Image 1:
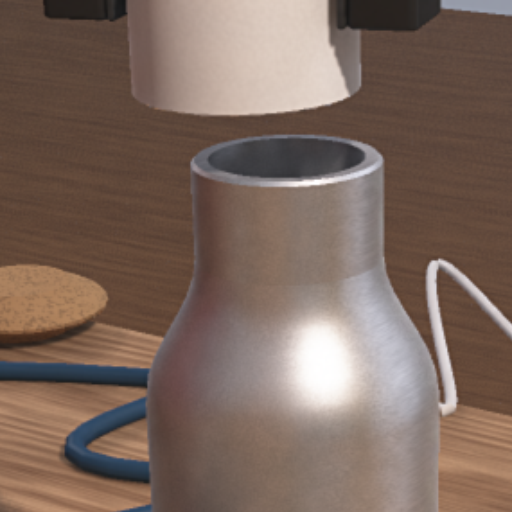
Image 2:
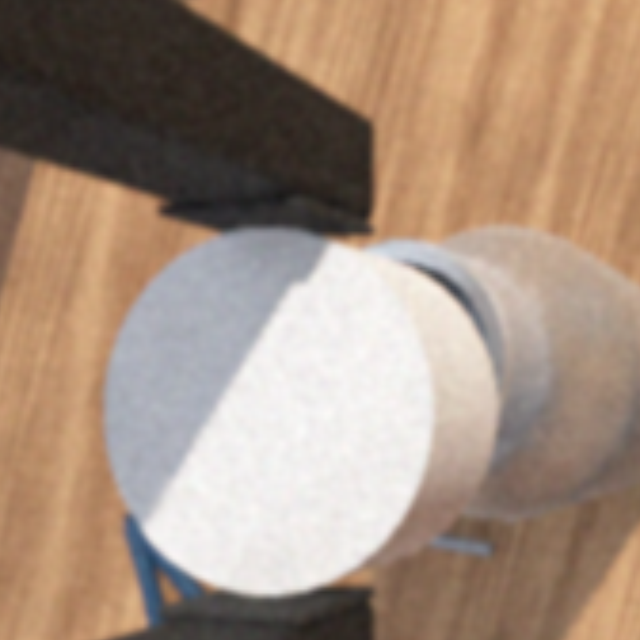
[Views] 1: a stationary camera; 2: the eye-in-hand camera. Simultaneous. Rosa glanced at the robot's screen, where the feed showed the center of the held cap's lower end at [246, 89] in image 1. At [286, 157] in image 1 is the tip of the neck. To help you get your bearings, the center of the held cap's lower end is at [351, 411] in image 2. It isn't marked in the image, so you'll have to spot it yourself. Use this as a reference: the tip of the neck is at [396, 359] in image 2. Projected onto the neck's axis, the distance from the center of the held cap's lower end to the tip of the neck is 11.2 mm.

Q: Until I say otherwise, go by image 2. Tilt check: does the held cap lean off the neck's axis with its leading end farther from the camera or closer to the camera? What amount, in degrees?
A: 0 degrees

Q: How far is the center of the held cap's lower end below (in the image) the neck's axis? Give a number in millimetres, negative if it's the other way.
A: +7

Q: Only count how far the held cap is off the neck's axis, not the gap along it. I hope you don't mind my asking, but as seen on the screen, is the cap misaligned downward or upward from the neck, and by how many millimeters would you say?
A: Downward, 7 mm

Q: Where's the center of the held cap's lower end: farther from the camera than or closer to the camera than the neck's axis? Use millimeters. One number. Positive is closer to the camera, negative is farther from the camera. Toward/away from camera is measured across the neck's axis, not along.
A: 0
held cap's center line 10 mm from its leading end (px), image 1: [244, 29]
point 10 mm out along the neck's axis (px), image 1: [285, 98]
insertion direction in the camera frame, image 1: [0.02, 0.91, 0.42]
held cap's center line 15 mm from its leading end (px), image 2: [285, 411]
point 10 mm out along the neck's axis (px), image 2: [360, 355]
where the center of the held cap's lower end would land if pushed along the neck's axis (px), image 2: [392, 411]
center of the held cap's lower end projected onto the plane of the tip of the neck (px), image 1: [248, 153]
